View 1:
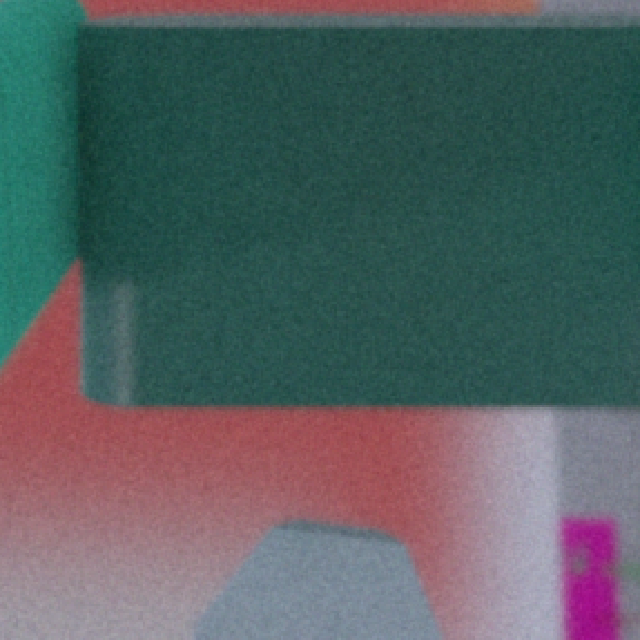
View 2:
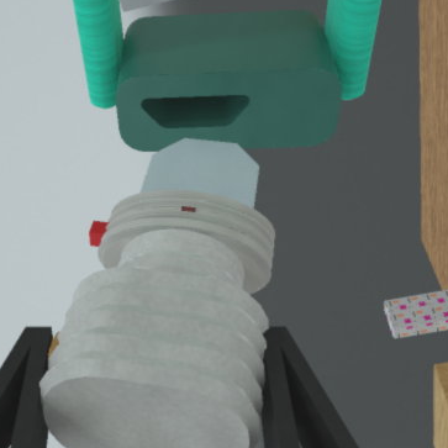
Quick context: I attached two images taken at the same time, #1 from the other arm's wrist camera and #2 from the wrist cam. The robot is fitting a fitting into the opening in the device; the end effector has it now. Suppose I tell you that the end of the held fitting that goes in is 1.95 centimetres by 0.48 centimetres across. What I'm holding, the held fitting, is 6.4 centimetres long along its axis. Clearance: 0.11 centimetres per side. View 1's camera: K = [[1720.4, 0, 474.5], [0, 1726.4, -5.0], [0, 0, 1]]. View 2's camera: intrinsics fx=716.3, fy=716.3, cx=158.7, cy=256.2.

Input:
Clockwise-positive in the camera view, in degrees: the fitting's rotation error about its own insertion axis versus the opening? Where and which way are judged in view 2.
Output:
3.5°
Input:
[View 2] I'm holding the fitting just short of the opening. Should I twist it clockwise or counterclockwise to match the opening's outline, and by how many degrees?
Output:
Counterclockwise, 3.5 degrees.
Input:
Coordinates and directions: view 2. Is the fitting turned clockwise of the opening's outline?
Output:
Yes.
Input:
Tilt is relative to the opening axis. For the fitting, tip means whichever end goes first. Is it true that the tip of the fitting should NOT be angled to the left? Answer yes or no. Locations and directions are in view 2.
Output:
no
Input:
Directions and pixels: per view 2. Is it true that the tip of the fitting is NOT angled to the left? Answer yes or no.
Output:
yes
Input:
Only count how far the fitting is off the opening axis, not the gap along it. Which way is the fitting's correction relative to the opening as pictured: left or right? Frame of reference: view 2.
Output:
Left
